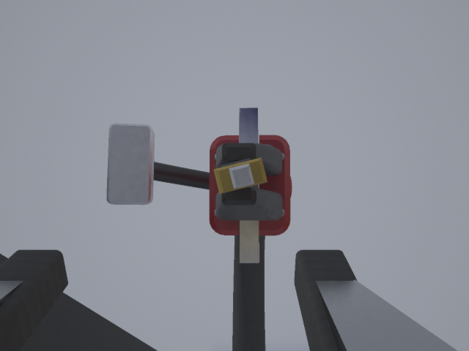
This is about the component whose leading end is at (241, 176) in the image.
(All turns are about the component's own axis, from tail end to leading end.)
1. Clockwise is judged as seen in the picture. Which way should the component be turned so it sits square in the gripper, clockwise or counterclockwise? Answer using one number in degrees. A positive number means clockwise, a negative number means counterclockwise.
+14
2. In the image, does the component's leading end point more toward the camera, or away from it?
toward
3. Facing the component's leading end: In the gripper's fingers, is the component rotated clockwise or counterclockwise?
counterclockwise
